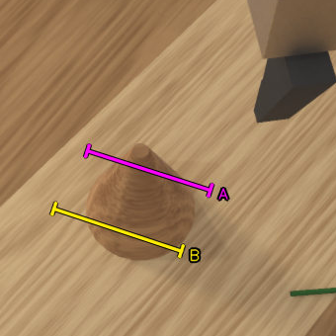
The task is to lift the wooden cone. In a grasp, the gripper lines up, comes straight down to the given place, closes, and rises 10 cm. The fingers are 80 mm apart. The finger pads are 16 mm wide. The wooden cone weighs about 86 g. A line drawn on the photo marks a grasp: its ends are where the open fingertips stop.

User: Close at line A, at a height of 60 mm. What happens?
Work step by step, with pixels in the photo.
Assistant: Open fingertips: (87, 150) and (210, 190)
Way in: clear.
The fingers overlap it by 26 mm from their tips.
Width at the pads: 28 mm
Once gripped, the pads press on it about 20° from head-on.
Weight: about 86 g
Center of mass: (140, 193), 1 mm horizontally from the middle of where it's gripped
The pads can hold that.
Answer: It's held firmly, and lifts cleanly.
